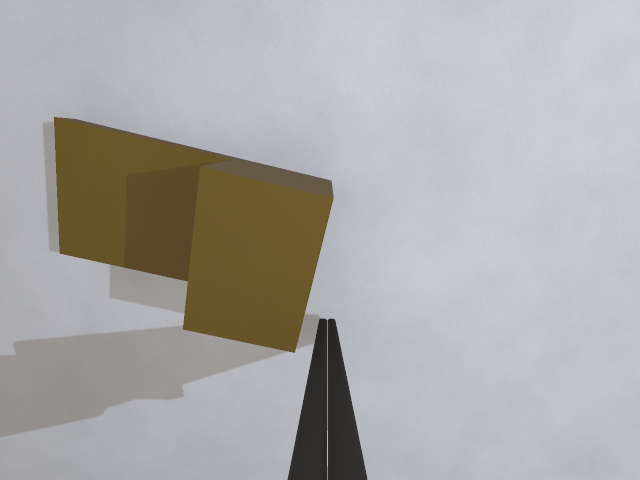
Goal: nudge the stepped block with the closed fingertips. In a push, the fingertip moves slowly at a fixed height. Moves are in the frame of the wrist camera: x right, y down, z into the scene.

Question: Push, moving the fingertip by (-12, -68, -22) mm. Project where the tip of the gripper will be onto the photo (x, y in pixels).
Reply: (298, 180)

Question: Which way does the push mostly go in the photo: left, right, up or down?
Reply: up

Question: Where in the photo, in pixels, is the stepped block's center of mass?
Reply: (228, 234)

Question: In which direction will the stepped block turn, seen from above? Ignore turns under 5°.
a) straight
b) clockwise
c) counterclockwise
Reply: c
